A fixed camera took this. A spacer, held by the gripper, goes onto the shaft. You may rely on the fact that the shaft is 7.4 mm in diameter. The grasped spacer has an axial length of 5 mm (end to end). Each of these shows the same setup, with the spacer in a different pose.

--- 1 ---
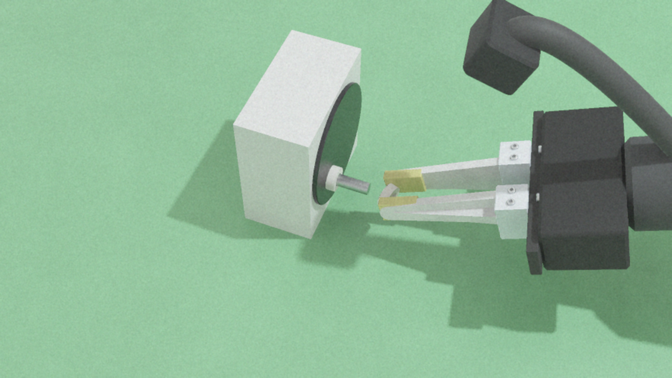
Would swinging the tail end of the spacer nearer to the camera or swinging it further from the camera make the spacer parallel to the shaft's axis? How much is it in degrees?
further, 8°
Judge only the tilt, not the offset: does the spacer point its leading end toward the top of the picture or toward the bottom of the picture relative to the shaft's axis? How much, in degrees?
up, 15°
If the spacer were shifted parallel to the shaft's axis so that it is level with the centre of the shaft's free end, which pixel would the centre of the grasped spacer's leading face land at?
(368, 189)
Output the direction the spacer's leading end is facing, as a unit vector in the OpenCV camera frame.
[-0.79, -0.51, 0.33]
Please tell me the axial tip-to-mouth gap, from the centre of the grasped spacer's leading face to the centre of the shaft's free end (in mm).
9.7 mm

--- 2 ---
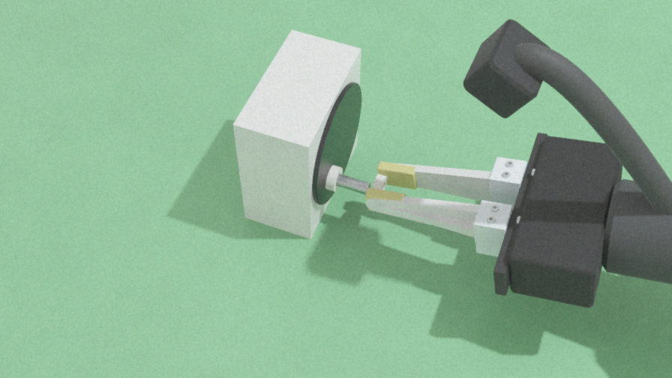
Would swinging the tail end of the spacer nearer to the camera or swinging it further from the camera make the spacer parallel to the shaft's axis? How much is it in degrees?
nearer, 1°
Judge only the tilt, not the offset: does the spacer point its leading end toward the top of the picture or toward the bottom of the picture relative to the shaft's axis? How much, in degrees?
down, 1°
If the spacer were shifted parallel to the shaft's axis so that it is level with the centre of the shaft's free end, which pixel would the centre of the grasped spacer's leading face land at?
(371, 184)
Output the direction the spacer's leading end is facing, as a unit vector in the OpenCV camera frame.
[-0.94, -0.27, 0.20]
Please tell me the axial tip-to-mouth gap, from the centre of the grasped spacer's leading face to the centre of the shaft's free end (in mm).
2.2 mm

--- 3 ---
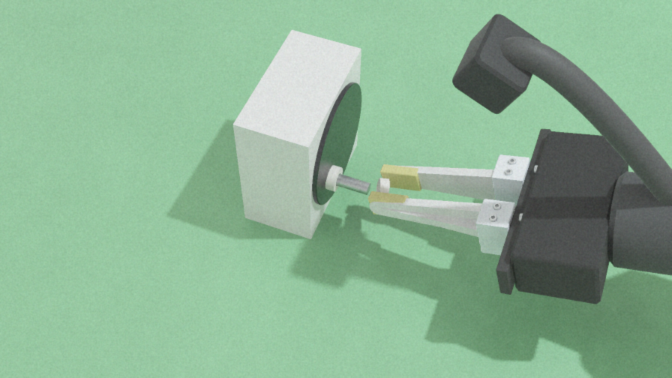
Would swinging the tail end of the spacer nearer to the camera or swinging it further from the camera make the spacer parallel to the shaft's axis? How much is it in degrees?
nearer, 18°
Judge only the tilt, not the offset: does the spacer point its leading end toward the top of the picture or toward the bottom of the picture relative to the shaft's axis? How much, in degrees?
down, 10°
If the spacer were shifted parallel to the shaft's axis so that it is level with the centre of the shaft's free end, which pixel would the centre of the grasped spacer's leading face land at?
(369, 187)
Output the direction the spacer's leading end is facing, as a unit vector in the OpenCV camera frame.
[-0.99, -0.13, -0.10]
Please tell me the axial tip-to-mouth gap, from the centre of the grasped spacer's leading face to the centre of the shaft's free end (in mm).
5.1 mm
